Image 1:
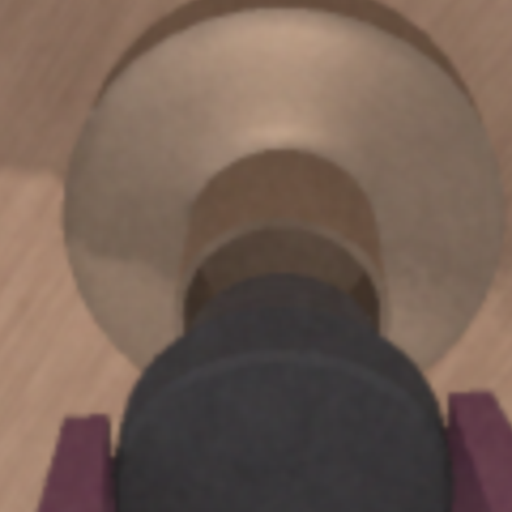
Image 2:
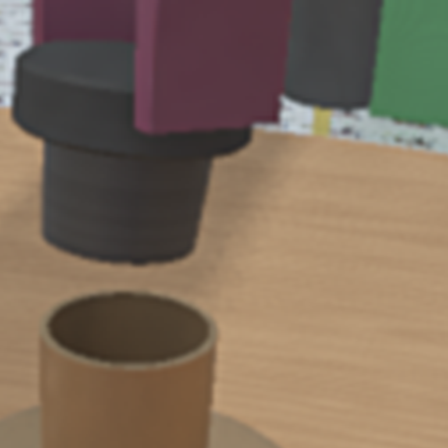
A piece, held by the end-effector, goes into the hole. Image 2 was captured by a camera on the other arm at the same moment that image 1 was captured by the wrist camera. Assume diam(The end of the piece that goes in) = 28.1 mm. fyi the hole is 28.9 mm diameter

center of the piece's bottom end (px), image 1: (282, 359)
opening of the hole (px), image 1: (281, 319)
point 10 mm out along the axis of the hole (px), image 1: (280, 350)
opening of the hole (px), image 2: (128, 326)
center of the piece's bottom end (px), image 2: (118, 236)
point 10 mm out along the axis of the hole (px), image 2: (130, 274)
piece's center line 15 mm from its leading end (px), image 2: (128, 152)
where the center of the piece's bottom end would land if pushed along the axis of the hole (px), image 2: (116, 327)
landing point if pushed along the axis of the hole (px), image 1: (282, 304)
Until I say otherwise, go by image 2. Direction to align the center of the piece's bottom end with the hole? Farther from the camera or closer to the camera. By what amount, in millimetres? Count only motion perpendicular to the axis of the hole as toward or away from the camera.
0.7 mm farther
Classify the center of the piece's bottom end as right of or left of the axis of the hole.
left
